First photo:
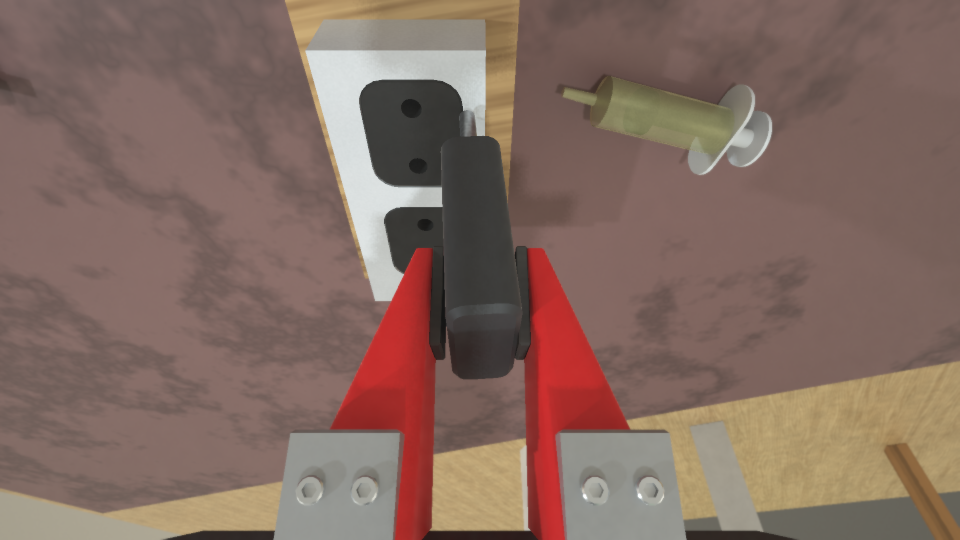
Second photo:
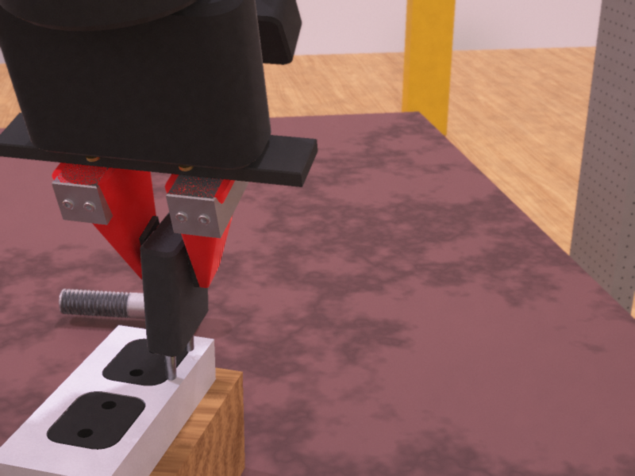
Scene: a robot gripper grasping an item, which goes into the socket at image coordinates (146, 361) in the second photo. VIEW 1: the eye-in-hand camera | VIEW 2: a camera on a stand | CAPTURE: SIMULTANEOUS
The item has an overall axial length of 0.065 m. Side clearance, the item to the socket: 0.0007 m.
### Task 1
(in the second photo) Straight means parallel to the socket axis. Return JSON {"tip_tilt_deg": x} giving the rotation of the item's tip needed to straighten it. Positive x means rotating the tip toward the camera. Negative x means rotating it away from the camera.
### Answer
{"tip_tilt_deg": 9}
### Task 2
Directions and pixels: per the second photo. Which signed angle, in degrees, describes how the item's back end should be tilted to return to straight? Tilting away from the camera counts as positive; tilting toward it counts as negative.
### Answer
+9°
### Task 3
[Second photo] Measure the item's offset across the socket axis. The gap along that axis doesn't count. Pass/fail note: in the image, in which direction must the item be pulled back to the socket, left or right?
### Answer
Left
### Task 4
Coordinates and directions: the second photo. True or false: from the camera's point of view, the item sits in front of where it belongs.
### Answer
True
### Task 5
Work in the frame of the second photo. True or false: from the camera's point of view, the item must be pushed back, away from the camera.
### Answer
True
